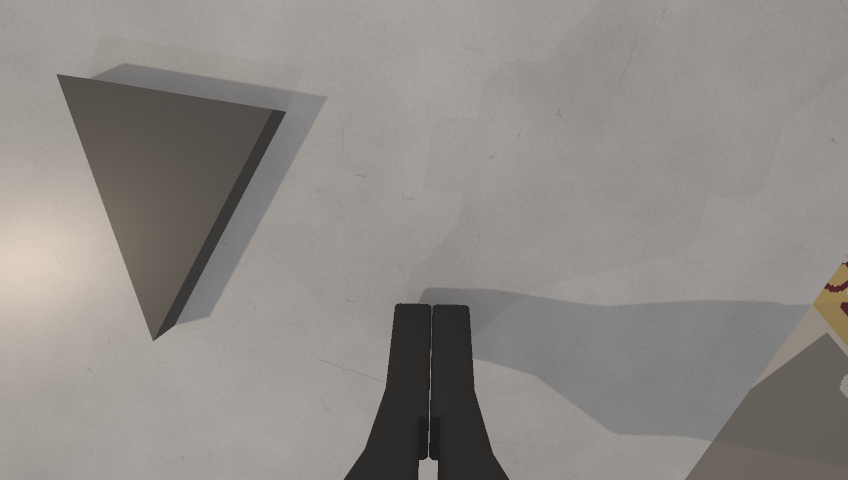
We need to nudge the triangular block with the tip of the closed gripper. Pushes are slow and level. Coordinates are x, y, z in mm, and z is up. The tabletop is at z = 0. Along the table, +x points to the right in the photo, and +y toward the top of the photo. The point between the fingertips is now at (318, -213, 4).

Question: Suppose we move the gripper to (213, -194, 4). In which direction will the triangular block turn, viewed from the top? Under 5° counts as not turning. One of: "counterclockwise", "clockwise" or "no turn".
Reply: clockwise

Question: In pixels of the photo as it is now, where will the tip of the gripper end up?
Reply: (74, 259)

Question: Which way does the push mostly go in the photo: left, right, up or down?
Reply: left

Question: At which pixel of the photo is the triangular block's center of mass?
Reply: (172, 179)
